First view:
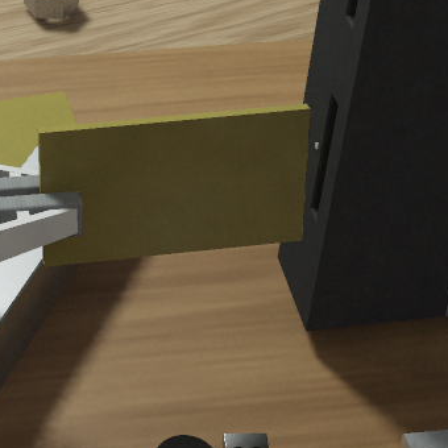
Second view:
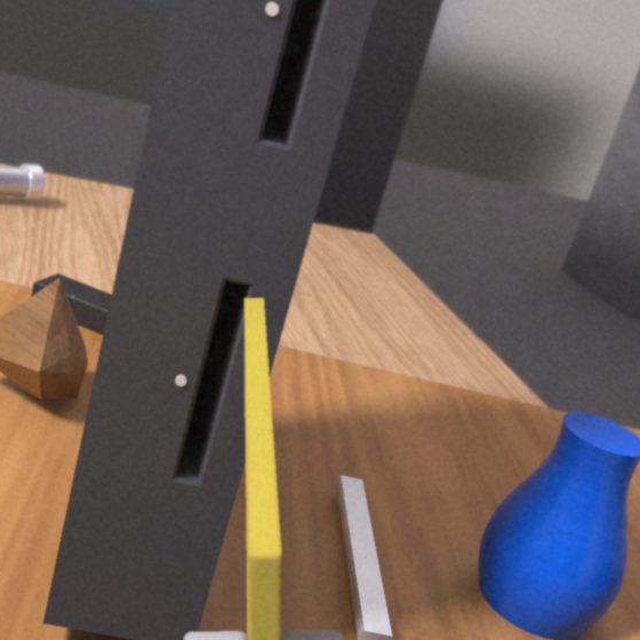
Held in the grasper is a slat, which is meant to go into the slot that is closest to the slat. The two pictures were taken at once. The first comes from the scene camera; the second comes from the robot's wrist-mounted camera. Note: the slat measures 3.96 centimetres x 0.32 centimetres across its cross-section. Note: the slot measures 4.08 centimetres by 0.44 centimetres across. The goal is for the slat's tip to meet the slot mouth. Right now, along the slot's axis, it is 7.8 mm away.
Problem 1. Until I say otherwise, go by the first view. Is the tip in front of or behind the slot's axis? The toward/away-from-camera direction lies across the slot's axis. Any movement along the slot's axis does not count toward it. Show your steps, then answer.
The first view: tip at (304, 173), slot at (323, 159)
The second view: tip at (254, 403), slot at (211, 386)
Let g be the gap along the axis, d the offset away from the first view's camera, and s the offset downward in the first view
s ≈ 3.4 mm
In the first view it looks 5.3 mm out along the axis: 0.95 g + 0.31 d = 5.3
In the second view it looks 7.7 mm across the axis (right is positive): -0.83 d + 0.55 s = 7.7
Solving: g = 7.9 mm, d = -7.0 mm
Final answer: in front
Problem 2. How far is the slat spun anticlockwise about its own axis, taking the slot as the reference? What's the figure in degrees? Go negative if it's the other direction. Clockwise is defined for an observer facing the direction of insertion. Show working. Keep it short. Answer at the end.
Across its tip, its midline runs from (300, 237) to (308, 106)
Matched to the slot, that would run from (295, 226) to (314, 116)
So it's rolled about 14° anticlockwise
Final answer: 14
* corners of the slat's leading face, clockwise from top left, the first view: (306, 103), (310, 108), (302, 240), (298, 234)
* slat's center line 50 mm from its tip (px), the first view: (119, 191)
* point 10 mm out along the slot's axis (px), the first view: (288, 162)
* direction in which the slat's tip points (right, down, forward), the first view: [0.99, -0.09, 0.11]
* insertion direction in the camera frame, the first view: [0.99, -0.09, 0.11]
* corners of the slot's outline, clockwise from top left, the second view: (225, 281), (250, 287), (198, 483), (175, 478)
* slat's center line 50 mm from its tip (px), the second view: (260, 586)
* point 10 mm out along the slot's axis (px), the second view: (209, 412)
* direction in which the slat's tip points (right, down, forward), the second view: [-0.05, -0.36, 0.93]
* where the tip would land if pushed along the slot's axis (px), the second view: (253, 384)
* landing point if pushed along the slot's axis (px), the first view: (333, 170)
